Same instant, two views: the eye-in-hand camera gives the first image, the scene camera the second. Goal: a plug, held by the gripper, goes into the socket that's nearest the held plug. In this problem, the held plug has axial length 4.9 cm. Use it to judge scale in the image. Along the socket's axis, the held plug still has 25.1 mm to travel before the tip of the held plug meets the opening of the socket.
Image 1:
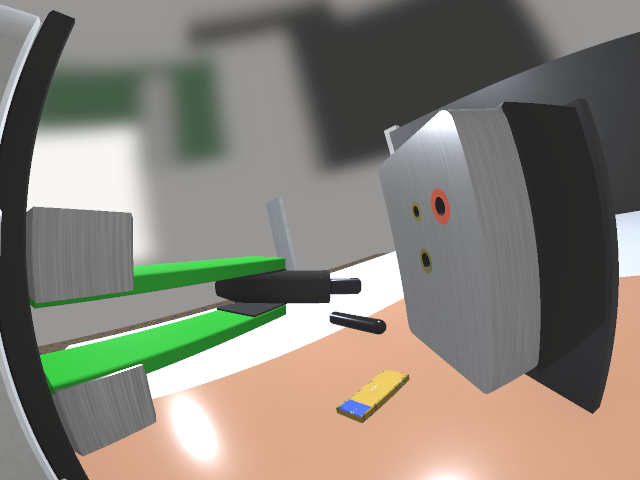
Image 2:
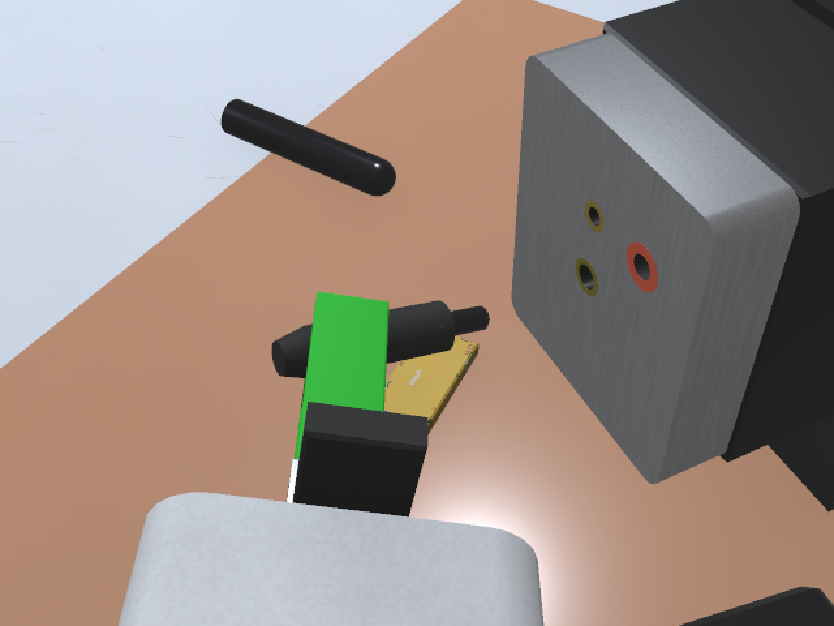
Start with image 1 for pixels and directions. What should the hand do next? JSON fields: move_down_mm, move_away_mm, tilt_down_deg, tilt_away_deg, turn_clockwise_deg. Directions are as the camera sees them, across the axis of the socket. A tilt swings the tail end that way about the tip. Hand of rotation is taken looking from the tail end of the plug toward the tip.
{"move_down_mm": -2.6, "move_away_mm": -2.4, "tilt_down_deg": 12, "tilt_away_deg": 3, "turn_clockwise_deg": 0}
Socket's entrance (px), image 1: [426, 260]
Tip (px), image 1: [360, 285]
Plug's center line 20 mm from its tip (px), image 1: [302, 286]
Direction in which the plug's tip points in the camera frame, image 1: [1.00, 0.00, 0.05]
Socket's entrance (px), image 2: [586, 276]
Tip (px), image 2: [485, 317]
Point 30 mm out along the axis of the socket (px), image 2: [469, 320]
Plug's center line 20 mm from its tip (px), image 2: [405, 333]
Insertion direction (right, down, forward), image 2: [0.90, -0.33, 0.29]
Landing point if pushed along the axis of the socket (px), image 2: [581, 281]
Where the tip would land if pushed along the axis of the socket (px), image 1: [425, 268]
